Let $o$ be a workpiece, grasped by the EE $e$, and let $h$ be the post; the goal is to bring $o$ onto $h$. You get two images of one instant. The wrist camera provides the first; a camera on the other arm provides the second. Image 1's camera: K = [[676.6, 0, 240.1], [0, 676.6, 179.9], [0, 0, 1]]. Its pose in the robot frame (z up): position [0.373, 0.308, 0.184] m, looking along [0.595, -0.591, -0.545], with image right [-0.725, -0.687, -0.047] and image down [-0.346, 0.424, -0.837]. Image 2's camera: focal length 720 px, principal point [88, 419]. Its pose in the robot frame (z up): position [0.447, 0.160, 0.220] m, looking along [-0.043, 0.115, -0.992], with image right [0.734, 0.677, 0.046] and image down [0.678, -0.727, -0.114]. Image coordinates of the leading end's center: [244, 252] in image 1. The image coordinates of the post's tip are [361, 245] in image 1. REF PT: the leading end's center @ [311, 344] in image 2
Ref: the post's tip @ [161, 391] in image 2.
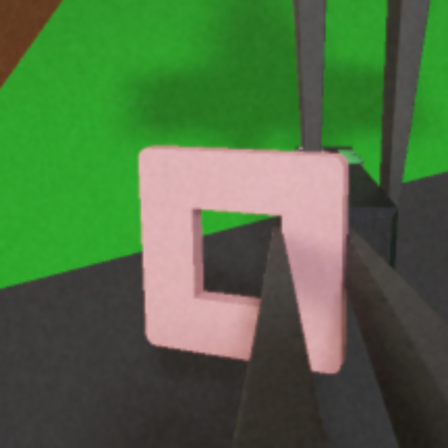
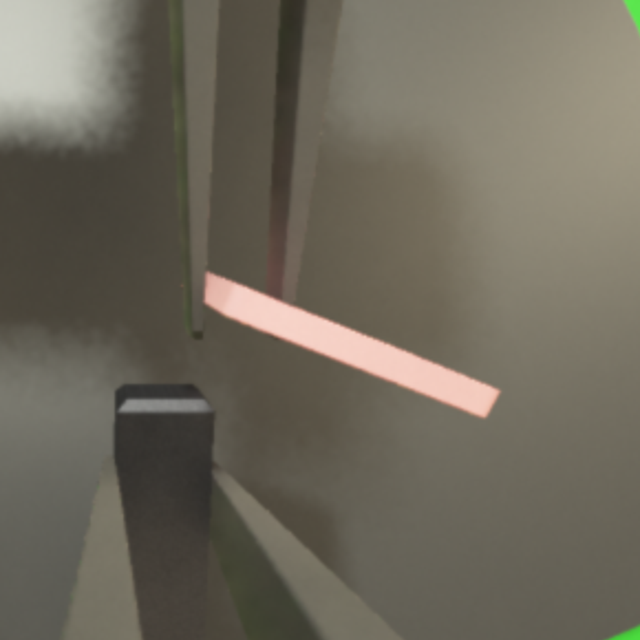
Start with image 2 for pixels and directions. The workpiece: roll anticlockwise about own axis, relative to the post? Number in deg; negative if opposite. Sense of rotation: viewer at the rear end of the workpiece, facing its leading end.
1

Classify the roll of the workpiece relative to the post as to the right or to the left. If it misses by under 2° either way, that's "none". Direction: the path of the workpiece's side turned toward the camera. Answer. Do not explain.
none

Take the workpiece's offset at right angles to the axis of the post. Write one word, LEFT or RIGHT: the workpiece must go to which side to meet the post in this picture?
LEFT

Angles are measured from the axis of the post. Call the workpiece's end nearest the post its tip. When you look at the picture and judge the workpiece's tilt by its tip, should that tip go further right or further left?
The tip should go further right.

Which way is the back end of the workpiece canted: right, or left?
It's canted right.

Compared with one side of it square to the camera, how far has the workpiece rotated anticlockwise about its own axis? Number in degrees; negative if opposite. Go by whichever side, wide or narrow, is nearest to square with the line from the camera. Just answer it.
21

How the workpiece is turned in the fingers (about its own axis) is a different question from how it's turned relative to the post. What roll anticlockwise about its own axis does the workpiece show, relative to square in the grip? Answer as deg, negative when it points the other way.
1
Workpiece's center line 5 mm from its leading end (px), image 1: [236, 258]
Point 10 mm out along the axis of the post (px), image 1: [367, 257]
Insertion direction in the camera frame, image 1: [0.01, -0.21, 0.98]
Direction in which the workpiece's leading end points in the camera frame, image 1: [0.37, -0.18, 0.91]
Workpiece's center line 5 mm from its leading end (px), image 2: [322, 320]
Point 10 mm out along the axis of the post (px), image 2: [163, 343]
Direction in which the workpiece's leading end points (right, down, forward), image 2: [-0.36, 0.90, 0.25]
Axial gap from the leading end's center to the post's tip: 9.9 mm
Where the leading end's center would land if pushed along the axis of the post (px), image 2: [308, 392]
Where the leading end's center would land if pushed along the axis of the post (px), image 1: [244, 240]
